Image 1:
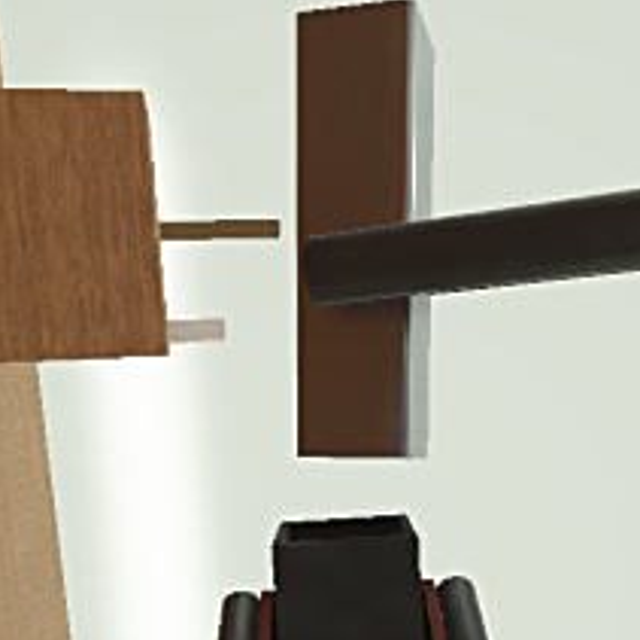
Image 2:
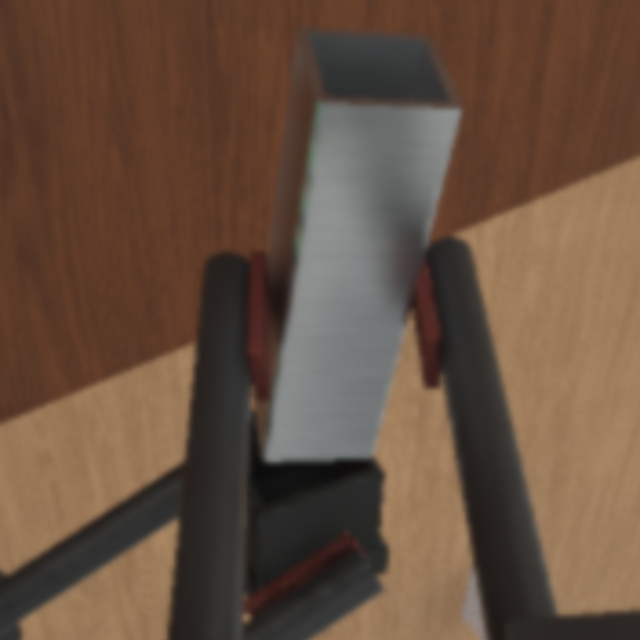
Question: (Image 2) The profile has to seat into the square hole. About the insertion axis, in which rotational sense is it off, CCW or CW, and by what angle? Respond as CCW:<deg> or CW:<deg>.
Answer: CW:16

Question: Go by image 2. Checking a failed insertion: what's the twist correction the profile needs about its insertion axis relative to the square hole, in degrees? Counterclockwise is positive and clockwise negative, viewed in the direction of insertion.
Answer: 16°

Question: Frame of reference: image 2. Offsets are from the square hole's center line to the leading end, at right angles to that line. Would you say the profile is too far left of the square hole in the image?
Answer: No

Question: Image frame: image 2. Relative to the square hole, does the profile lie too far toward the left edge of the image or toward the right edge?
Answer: It lies too far toward the right edge.

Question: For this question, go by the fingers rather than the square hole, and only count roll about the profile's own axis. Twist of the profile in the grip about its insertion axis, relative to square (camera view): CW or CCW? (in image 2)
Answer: CCW

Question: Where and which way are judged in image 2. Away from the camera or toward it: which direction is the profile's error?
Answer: Toward the camera.

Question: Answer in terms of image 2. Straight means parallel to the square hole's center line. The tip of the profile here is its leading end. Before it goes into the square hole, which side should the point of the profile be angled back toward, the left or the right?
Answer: It should be angled back toward the right.
